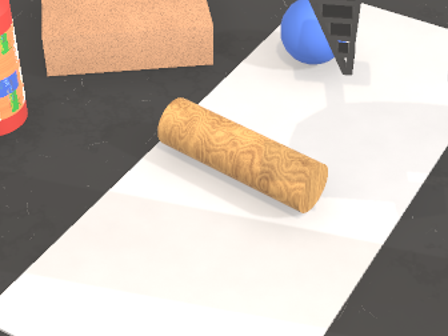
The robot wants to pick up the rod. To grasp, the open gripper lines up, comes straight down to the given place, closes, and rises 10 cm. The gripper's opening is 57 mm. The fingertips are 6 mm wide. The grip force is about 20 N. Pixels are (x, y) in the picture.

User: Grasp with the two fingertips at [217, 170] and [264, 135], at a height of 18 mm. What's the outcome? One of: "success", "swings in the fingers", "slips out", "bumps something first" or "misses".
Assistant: success
